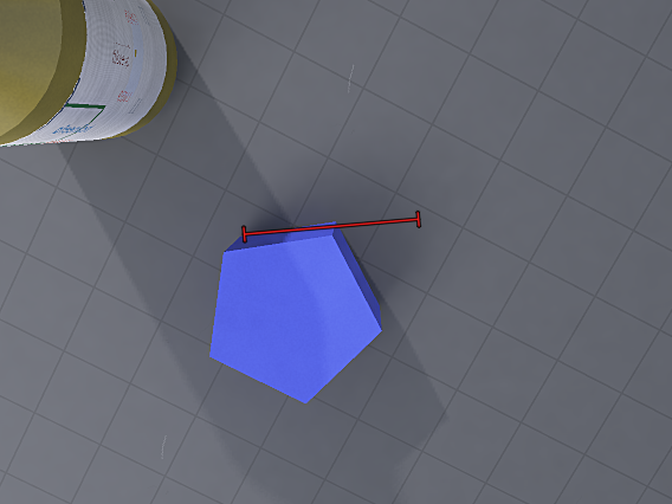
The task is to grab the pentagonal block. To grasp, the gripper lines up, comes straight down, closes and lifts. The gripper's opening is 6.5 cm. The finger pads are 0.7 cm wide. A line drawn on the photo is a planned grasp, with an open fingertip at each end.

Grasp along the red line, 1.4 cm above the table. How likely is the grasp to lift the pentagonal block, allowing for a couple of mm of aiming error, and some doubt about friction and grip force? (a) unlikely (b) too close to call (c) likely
a
